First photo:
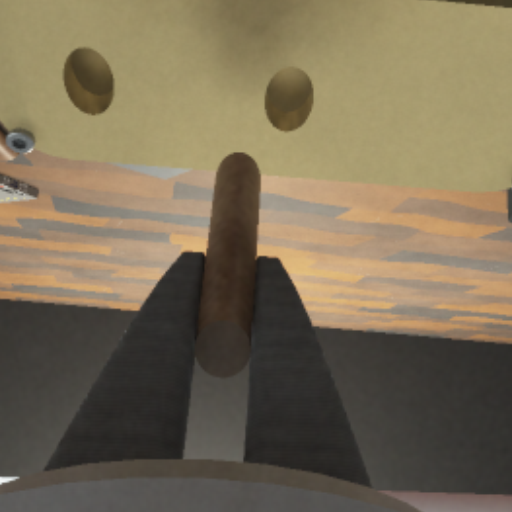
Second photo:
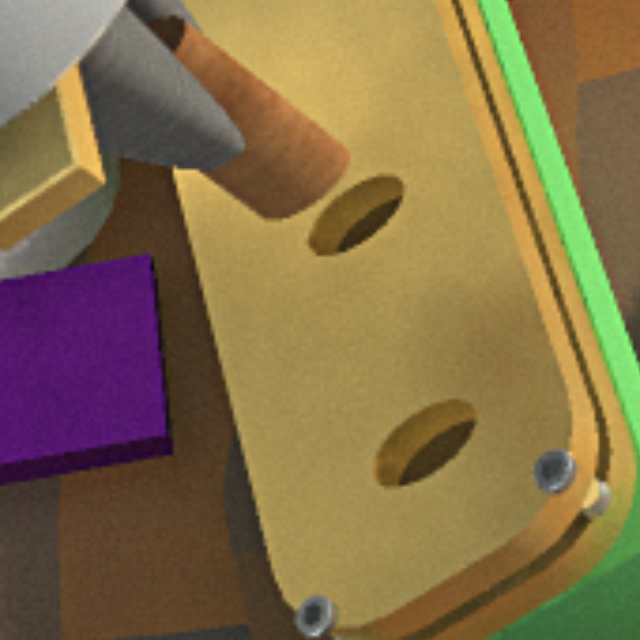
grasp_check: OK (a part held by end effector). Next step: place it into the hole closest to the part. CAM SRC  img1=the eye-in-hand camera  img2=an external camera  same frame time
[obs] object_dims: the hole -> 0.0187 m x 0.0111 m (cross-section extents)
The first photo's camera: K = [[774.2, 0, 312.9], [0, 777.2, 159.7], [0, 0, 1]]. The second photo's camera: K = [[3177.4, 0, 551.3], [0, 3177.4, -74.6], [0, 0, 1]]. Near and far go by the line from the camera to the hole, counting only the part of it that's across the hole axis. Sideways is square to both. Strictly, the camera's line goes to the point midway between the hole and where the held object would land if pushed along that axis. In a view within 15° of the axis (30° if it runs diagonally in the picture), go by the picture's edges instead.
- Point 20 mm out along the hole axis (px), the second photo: (281,158)
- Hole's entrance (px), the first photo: (289,100)
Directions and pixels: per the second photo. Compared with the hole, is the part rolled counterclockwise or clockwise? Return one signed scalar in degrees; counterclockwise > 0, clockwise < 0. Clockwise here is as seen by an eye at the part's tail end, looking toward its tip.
1
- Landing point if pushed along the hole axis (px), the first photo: (244,110)
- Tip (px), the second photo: (304,182)
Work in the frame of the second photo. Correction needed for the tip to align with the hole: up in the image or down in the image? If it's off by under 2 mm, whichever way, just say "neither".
neither
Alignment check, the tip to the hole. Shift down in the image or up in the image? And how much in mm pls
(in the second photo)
Up, 1 mm
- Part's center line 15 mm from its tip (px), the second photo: (244,137)
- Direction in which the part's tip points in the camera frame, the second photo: [0.52, 0.49, 0.70]
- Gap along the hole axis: 23 mm
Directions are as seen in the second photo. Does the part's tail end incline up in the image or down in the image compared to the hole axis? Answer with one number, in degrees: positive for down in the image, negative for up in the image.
0
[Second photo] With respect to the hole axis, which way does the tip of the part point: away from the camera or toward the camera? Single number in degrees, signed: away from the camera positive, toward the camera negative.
0
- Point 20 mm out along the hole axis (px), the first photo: (287,160)
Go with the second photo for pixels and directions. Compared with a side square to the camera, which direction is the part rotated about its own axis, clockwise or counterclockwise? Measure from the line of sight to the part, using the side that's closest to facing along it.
Clockwise
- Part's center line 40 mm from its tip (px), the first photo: (222,348)
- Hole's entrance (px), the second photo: (355,215)
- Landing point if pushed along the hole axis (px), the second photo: (391,249)
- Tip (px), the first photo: (238,182)
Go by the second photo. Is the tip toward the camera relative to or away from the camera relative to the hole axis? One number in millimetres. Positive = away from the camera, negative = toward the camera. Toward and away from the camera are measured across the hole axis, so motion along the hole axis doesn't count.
-11
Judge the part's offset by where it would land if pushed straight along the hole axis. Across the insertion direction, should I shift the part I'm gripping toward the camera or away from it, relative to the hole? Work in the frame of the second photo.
I should shift it away from the camera.
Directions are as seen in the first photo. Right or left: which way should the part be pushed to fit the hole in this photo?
It should be pushed to the right.
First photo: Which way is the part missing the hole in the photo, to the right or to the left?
It's missing it to the left.
